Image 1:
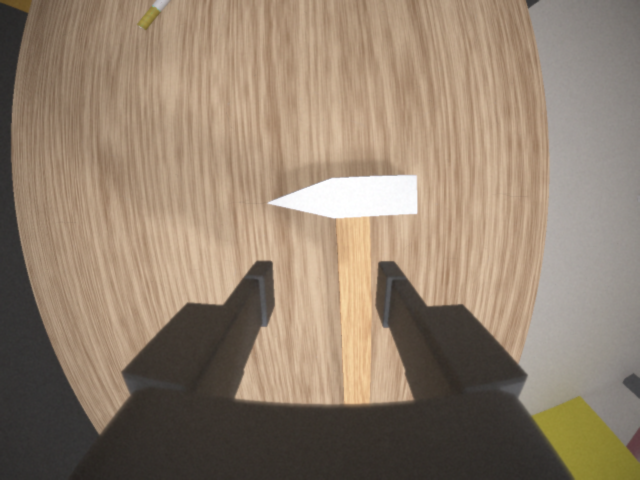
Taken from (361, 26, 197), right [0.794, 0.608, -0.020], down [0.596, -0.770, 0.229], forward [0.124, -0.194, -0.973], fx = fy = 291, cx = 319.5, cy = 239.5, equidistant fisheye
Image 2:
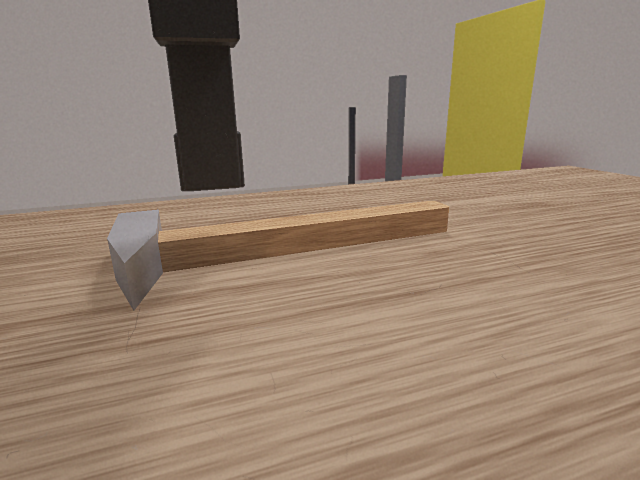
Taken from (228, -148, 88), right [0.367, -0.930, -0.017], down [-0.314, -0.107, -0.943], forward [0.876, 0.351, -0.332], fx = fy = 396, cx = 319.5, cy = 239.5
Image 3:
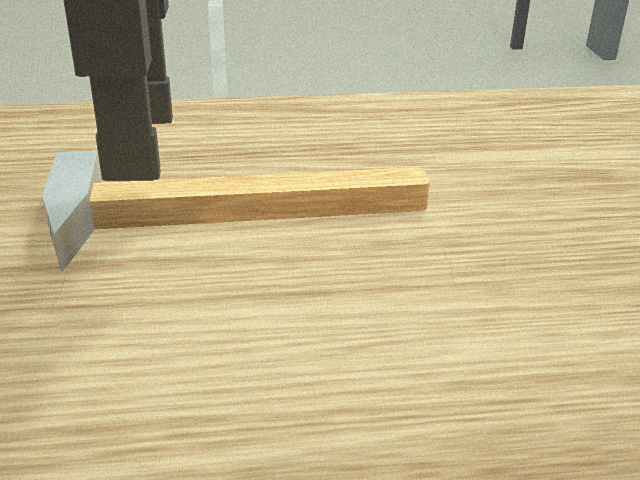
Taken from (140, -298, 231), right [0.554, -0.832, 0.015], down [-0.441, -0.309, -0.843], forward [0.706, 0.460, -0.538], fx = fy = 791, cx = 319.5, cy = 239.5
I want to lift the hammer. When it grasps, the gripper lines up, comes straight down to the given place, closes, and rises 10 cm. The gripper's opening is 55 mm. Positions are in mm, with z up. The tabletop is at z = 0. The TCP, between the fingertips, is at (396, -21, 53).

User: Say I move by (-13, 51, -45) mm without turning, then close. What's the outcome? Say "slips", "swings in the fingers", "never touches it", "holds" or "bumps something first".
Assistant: bumps something first

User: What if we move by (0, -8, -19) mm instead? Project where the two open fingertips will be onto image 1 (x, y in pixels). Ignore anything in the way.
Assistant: (272, 281) and (362, 282)

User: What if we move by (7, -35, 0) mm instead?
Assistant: (250, 333) and (344, 335)
